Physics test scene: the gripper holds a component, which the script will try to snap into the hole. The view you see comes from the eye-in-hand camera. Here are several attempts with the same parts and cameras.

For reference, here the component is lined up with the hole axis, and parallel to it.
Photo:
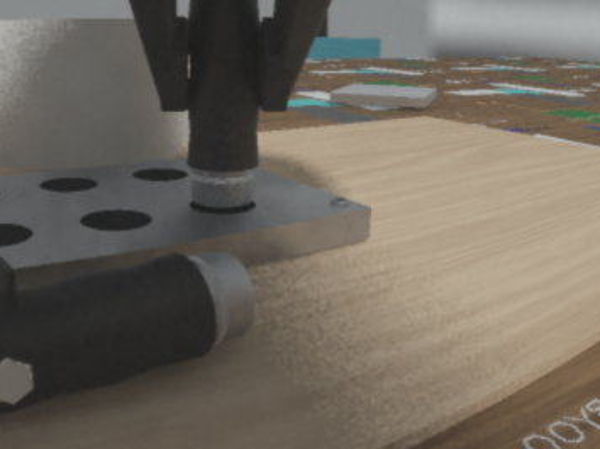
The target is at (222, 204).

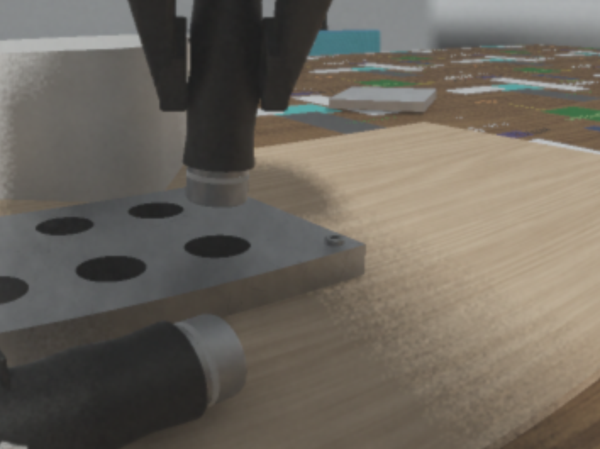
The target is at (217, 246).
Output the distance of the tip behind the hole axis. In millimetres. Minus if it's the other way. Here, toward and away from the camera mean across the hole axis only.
2.5
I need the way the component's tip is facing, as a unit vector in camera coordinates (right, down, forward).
[-0.05, 0.99, 0.13]

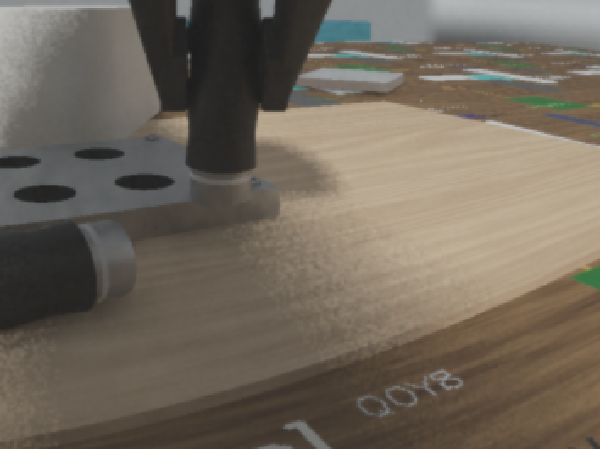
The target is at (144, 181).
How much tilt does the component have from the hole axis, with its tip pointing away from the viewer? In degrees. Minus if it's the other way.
2
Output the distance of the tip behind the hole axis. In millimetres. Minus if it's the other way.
-15.9
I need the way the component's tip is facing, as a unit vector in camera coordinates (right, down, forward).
[-0.02, 0.98, 0.19]

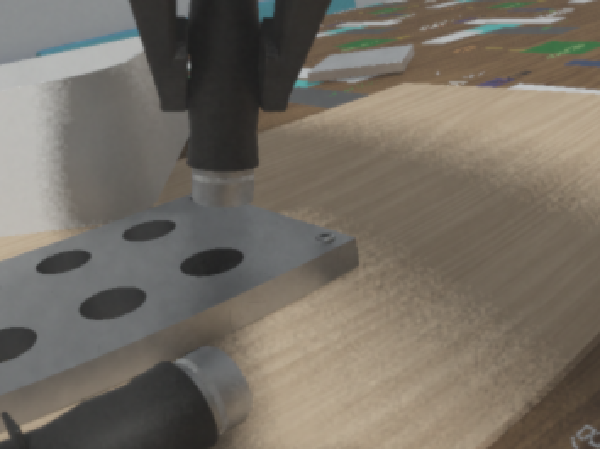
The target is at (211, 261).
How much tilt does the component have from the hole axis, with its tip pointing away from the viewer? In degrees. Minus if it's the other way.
-2
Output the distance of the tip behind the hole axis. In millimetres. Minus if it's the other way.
0.2
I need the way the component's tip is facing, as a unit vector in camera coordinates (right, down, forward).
[0.00, 0.99, 0.12]

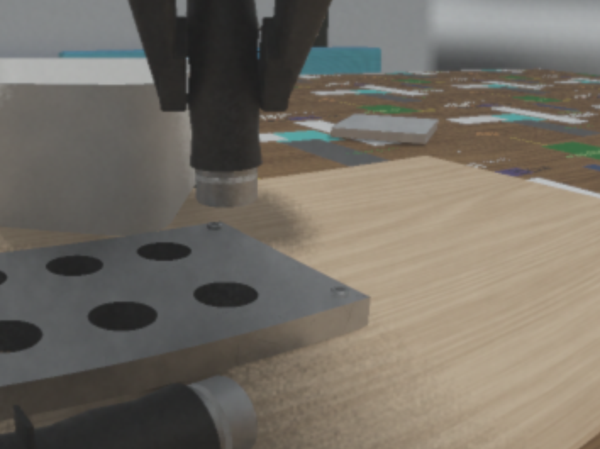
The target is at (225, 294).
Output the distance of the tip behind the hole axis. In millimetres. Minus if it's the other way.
2.1
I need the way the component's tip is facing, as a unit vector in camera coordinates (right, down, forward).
[0.04, 0.99, 0.12]

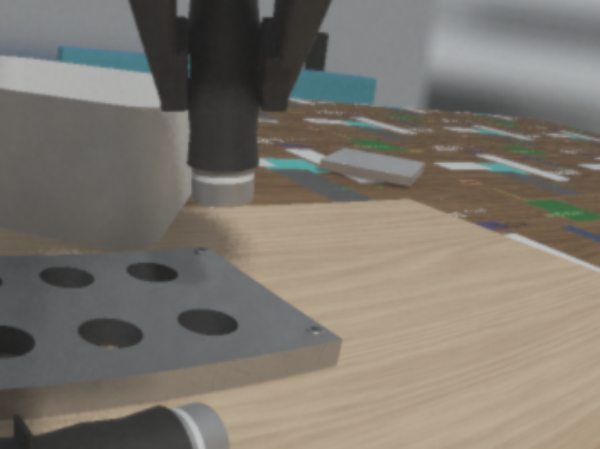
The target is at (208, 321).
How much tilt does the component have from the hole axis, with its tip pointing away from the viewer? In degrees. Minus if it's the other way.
1
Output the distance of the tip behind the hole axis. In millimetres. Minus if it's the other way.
-5.6
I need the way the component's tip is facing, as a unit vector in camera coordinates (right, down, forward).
[0.00, 0.99, 0.12]

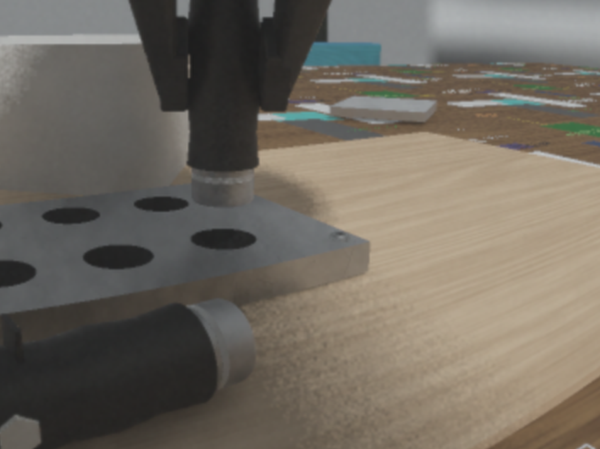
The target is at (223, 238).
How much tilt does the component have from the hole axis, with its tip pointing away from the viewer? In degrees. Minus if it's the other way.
0
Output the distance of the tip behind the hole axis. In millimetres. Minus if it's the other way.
0.3
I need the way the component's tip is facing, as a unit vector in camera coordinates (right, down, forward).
[0.00, 0.99, 0.12]

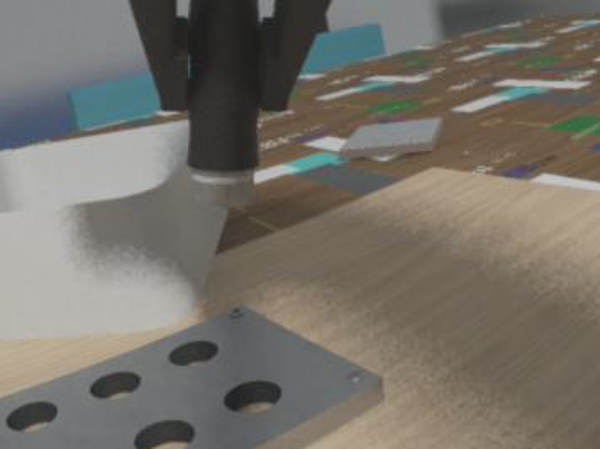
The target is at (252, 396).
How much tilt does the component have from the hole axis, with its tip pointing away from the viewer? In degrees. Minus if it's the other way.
0
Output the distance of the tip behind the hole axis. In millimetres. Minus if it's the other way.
-3.6
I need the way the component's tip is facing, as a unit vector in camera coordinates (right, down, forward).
[0.00, 0.99, 0.12]
